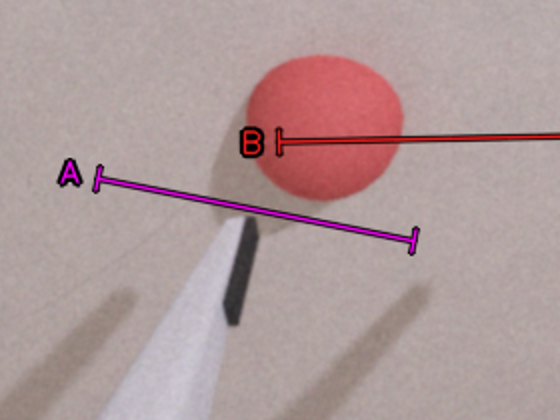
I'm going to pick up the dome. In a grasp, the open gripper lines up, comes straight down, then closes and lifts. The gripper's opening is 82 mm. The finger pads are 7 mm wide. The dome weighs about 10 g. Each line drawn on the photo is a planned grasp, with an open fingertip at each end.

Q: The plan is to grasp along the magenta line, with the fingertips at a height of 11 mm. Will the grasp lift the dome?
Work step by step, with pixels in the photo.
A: Open fingertips: [98, 178] and [413, 241]
Way in: clear.
Between the pads: nothing. They close 5 mm to the side of it.
Answer: No
